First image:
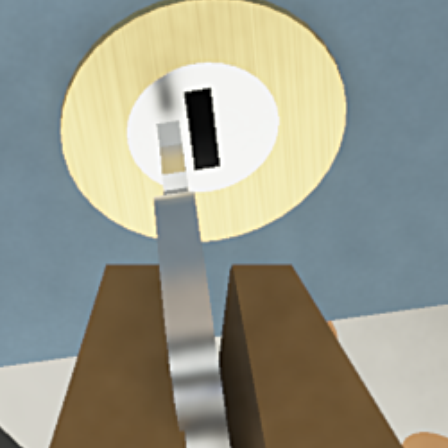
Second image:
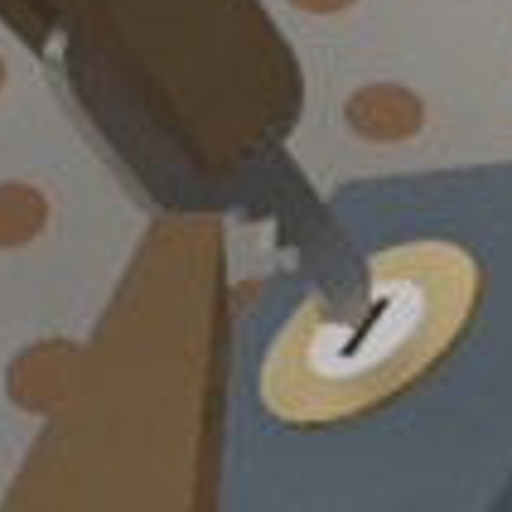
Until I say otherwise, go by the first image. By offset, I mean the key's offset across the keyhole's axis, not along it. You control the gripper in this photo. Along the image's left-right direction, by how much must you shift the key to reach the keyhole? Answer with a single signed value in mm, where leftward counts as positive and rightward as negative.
-3 mm
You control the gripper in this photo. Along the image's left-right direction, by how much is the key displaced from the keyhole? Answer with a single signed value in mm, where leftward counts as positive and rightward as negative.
+3 mm
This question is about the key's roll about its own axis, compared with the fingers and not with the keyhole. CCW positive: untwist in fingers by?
-11.0°
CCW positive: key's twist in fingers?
+11.0°
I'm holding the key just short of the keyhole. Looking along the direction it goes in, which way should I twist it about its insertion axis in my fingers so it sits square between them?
Clockwise
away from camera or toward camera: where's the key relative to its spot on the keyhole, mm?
toward camera, 2 mm
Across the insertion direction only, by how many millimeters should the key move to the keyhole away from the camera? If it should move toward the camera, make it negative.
+2 mm
